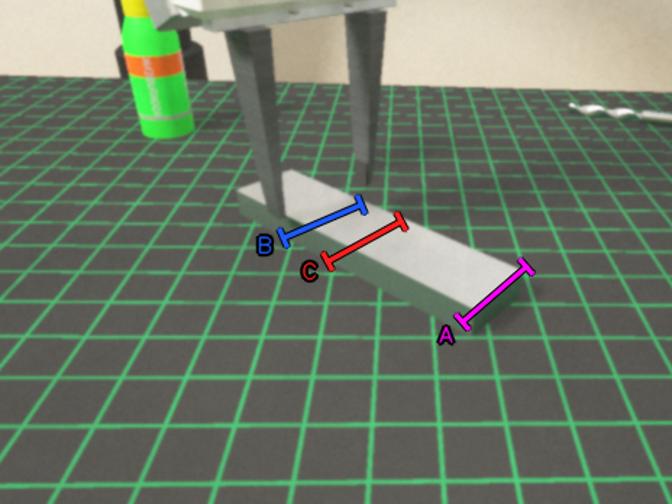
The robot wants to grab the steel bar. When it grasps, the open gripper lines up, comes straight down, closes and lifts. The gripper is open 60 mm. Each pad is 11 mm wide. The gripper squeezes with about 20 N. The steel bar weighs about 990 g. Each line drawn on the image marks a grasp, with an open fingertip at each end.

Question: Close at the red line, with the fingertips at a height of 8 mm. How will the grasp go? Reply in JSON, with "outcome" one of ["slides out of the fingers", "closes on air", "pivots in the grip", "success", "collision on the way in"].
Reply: {"outcome": "success"}
